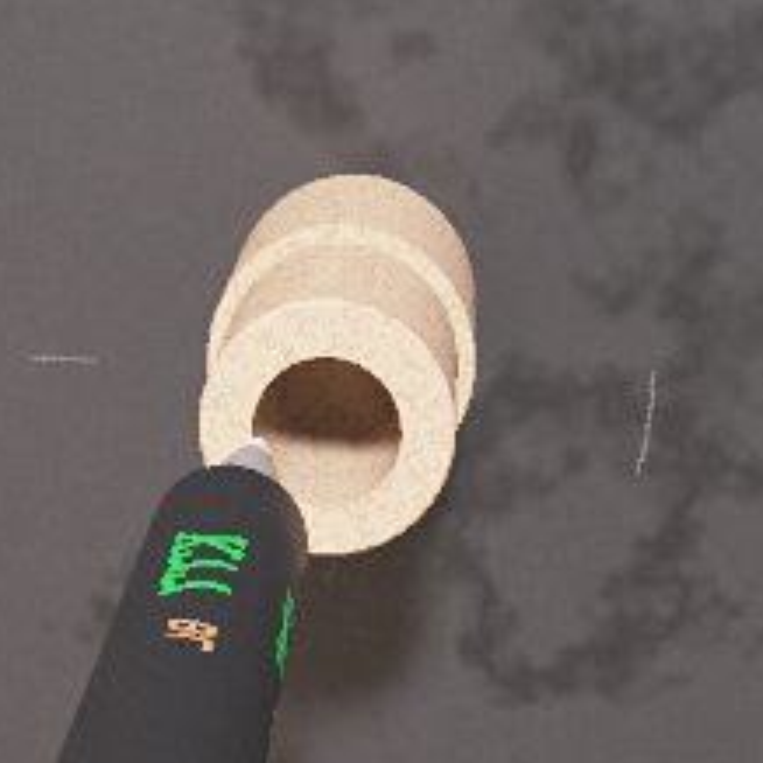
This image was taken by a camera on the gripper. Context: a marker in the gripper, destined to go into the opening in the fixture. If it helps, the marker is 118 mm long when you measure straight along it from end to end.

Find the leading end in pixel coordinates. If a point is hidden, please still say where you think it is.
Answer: (258, 443)
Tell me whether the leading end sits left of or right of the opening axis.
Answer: left
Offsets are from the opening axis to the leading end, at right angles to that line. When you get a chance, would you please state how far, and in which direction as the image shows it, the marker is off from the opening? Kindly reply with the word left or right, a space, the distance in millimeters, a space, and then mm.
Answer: left 6.8 mm
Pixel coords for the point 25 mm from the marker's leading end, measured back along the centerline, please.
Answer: (233, 529)
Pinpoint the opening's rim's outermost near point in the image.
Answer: (345, 359)
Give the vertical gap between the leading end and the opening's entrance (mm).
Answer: 10.0
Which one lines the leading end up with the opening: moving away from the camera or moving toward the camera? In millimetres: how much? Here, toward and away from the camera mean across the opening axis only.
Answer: 0.3 mm away
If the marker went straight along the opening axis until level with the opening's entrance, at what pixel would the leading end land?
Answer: (267, 414)
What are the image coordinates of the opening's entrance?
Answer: (326, 433)
